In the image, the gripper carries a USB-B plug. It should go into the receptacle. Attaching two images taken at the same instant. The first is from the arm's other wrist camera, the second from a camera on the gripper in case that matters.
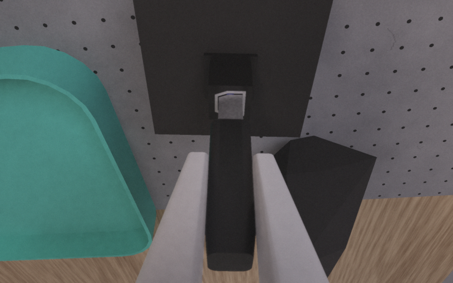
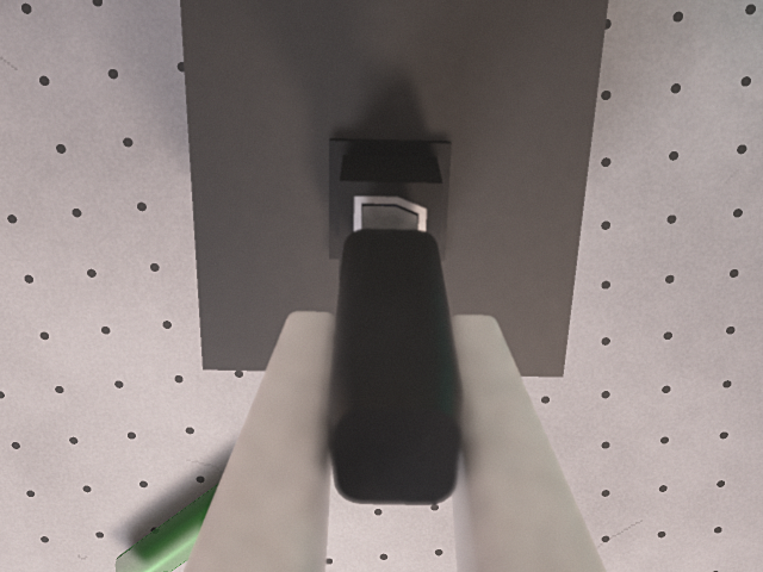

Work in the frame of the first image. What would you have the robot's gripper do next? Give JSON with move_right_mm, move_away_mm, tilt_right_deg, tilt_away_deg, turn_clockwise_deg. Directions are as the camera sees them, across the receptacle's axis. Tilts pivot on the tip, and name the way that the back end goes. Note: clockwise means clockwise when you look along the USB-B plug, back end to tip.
{"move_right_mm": -0.1, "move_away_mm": 0.1, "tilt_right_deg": 0, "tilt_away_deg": 0, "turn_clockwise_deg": 0}
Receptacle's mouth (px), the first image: (229, 103)
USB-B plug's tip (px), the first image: (230, 103)
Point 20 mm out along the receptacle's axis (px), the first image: (229, 150)
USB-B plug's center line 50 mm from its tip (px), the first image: (230, 250)
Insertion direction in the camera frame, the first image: [0.01, -0.73, 0.69]
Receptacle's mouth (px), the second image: (389, 233)
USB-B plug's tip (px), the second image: (389, 234)
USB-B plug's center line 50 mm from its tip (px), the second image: (395, 437)
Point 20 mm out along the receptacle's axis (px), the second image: (391, 294)
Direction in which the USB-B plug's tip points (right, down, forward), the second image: [0.00, -0.39, 0.92]
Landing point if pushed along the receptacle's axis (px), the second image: (389, 233)
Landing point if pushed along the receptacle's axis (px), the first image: (230, 103)
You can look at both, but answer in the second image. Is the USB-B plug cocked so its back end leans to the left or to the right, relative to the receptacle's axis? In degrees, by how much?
0°
